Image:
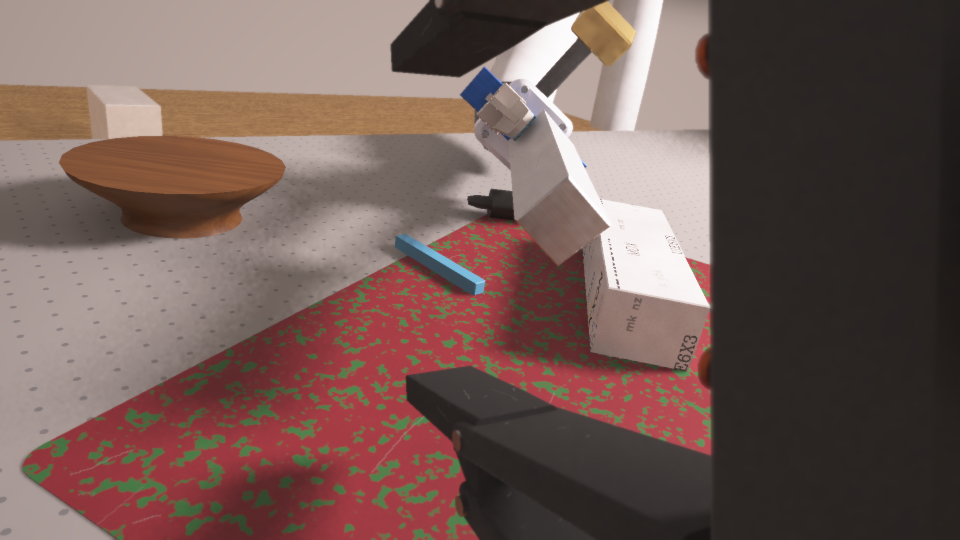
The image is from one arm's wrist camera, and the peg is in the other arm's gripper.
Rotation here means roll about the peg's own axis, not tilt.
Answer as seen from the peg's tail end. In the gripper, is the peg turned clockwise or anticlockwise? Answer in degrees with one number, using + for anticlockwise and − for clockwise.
6

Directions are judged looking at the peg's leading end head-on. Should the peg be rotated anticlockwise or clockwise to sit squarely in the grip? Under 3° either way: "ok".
Anticlockwise

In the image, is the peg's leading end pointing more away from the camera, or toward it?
Toward

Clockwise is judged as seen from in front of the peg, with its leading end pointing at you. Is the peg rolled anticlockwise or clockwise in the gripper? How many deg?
Clockwise, 6°
